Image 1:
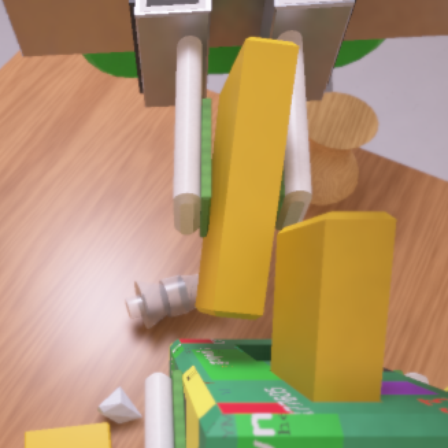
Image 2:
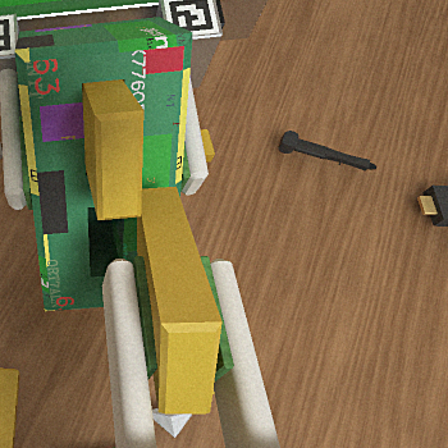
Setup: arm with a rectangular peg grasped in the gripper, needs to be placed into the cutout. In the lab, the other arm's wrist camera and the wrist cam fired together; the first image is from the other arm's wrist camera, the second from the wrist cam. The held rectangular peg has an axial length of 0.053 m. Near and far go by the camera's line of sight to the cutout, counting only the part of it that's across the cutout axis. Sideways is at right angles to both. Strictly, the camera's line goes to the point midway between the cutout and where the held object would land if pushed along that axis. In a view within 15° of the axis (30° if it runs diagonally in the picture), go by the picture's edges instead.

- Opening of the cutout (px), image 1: [266, 352]
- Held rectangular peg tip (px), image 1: [224, 315]
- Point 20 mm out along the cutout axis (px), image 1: [269, 272]
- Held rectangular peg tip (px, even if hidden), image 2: [155, 225]
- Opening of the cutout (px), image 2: [106, 242]
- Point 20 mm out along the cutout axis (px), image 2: [115, 280]
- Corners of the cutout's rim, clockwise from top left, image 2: [87, 207], [123, 204], [123, 274], [90, 277]
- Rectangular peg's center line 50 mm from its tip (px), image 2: [185, 362]
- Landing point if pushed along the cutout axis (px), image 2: [147, 209]
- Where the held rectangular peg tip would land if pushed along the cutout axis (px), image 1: [223, 359]
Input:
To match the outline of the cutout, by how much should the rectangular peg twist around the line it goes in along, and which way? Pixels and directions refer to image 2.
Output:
Clockwise, 2°.
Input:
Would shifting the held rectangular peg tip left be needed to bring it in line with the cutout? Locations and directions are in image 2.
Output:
Yes
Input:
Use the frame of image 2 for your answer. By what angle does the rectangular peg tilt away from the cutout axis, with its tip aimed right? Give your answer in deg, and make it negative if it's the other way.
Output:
6
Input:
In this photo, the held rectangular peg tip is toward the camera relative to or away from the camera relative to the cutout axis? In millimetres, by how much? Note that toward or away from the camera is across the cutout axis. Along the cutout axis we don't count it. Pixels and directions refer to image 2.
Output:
Toward, 6.9 mm
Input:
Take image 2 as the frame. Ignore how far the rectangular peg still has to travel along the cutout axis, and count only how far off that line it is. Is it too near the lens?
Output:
Yes
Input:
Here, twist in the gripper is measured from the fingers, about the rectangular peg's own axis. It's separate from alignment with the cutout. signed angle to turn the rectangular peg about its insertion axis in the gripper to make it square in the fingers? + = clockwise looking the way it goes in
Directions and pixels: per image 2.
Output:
+8°
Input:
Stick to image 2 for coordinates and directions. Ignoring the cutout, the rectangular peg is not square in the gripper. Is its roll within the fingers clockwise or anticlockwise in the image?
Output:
Anticlockwise
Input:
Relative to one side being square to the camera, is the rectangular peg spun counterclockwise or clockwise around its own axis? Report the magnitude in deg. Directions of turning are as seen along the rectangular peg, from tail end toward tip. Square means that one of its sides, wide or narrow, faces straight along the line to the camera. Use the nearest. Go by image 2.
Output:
Clockwise, 11°
